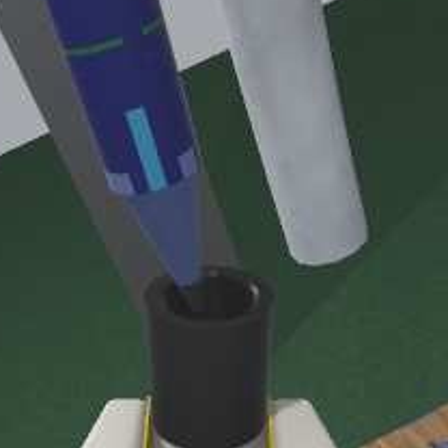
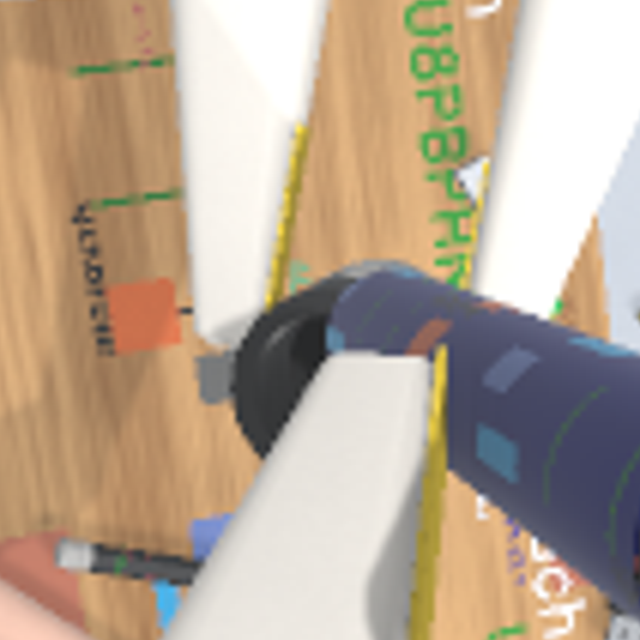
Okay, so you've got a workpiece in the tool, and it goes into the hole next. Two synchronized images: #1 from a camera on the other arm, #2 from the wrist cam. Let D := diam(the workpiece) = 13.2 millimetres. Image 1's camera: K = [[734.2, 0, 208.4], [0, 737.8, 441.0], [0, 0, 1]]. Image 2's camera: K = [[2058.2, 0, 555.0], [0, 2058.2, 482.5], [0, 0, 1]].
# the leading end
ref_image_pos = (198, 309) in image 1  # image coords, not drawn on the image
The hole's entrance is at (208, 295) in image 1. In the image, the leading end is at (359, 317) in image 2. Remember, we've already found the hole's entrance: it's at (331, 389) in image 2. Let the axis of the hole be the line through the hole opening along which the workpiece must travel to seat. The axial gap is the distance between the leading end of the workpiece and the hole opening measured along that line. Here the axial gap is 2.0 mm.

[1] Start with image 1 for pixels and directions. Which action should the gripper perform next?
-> Swing the workpiece's back end 15° right and 2° away from the camera, pivoting on its leading end. Shift the workpiece 2 mm right and 8 mm away from the camera. Then slide it straight in.
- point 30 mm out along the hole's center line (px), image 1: (208, 103)
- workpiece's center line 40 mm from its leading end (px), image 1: (112, 33)
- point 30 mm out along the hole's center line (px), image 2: (294, 426)
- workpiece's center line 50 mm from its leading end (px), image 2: (453, 370)
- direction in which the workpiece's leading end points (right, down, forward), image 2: [-0.25, -0.16, 0.96]
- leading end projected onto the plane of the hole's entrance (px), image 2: (360, 315)
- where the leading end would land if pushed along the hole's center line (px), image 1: (198, 320)
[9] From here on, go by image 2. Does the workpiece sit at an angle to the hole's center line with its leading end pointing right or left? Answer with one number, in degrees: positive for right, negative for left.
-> -15
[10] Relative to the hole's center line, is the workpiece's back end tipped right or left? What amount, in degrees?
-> right, 15°
